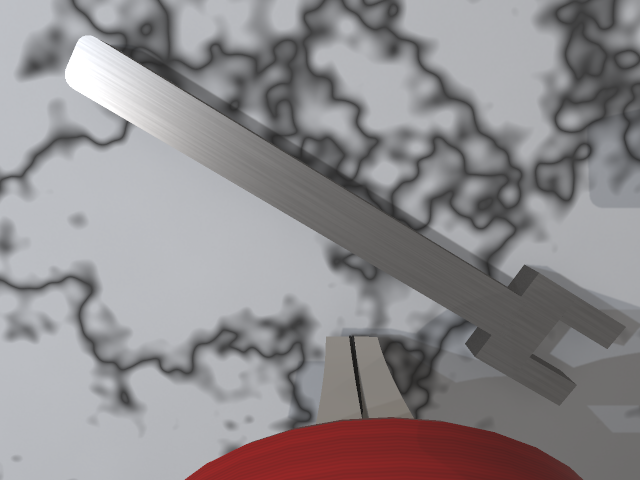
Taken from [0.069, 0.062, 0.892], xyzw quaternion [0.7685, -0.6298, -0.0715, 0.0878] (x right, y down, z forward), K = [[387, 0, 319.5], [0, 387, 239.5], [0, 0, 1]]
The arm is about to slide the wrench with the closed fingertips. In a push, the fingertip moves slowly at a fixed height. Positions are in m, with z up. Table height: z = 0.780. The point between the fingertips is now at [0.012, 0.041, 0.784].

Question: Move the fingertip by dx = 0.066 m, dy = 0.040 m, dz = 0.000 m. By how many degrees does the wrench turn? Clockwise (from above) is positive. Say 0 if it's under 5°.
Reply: 17

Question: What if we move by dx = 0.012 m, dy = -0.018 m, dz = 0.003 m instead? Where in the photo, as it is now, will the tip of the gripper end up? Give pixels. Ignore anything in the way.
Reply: [420, 334]
